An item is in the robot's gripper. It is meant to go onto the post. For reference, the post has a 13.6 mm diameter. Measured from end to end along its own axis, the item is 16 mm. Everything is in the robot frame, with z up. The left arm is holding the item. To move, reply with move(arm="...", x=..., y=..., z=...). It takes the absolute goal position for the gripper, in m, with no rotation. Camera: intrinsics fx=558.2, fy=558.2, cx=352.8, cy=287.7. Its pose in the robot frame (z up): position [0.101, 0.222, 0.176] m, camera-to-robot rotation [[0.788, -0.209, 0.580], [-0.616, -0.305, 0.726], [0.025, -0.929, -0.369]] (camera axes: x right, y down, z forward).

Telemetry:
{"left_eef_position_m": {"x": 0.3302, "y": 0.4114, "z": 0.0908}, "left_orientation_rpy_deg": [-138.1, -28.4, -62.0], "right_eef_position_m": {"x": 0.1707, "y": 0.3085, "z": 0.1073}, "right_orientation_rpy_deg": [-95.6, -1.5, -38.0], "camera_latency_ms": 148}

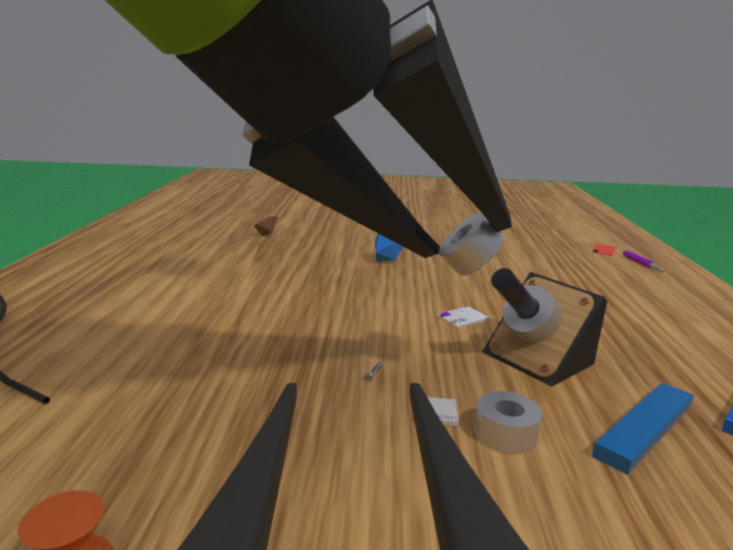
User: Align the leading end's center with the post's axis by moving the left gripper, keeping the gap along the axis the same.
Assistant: move(arm="left", x=0.3302, y=0.4107, z=0.0907)
